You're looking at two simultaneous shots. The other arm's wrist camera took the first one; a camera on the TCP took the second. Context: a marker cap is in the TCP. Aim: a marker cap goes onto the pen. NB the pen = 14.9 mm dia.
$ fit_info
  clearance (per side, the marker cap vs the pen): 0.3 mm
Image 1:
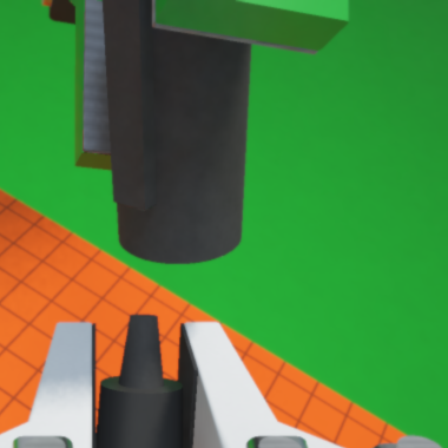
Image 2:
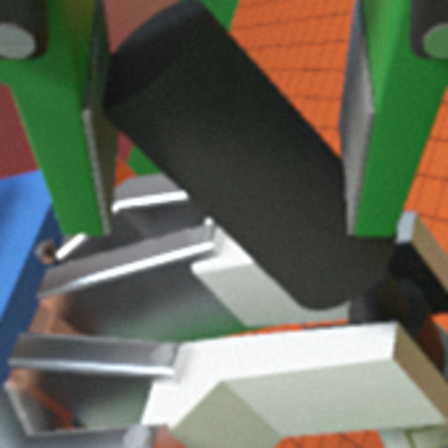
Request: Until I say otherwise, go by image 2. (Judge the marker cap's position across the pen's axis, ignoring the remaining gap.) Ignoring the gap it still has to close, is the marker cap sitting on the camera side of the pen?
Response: Yes
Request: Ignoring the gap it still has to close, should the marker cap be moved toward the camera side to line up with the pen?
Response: No
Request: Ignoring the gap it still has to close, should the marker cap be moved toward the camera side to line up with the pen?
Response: No
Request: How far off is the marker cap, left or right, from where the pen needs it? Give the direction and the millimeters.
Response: 3 mm left
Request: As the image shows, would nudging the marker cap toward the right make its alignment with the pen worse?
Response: No
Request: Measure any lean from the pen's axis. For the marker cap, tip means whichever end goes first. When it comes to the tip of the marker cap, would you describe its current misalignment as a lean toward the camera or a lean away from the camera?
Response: Toward
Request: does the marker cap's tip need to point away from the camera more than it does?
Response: yes
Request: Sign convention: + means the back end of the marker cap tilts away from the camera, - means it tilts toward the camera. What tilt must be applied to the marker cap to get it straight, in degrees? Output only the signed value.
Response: -16
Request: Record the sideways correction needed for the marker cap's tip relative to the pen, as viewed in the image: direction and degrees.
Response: Left, 19°
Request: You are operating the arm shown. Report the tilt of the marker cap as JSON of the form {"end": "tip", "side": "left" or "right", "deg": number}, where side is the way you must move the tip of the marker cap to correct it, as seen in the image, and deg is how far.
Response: {"end": "tip", "side": "left", "deg": 19}
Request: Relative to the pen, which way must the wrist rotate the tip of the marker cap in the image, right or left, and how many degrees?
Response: Left, 19 degrees
